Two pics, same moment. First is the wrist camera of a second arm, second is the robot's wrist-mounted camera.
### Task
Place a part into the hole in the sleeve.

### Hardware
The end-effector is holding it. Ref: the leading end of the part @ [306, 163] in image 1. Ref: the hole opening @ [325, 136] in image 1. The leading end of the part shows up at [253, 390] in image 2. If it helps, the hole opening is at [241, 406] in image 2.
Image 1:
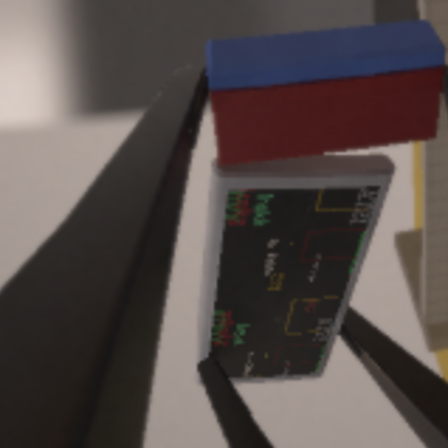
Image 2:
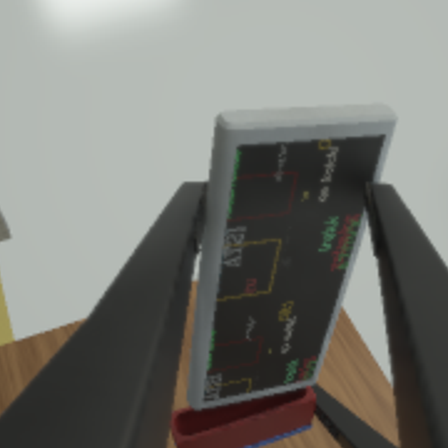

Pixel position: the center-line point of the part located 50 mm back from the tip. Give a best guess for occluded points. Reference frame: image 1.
[279, 283]
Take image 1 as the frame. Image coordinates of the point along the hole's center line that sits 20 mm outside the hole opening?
[325, 196]
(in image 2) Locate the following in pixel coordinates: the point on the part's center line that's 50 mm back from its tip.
[275, 289]
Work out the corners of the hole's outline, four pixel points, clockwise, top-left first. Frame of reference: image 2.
[171, 415], [299, 374], [310, 395], [179, 438]
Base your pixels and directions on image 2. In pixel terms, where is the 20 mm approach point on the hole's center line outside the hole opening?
[239, 378]
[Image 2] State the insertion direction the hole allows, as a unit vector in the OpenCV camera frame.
[-0.01, 0.81, 0.58]
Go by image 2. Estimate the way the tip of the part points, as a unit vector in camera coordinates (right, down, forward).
[-0.15, 0.86, 0.48]
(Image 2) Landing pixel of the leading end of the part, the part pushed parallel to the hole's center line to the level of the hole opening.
[253, 401]
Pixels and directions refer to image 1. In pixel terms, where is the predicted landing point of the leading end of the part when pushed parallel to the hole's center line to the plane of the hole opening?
[306, 138]
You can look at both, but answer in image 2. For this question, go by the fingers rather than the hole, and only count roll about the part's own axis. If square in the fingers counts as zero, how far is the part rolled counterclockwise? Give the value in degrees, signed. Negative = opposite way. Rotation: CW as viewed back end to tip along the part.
23
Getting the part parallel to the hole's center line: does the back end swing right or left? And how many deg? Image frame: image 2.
left, 8°
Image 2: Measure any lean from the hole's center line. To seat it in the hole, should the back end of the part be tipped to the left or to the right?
left
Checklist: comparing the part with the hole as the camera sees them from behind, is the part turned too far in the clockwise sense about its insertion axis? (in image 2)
Yes
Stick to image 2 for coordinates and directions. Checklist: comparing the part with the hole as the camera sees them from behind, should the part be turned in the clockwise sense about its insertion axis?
No
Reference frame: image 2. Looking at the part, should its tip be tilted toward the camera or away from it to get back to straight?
away
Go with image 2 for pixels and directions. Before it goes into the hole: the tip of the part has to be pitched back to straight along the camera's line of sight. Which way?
Away from the lens
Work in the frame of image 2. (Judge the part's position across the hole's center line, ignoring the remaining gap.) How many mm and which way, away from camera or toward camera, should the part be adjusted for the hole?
1.8 mm toward the camera.
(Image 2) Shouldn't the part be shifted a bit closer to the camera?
Yes
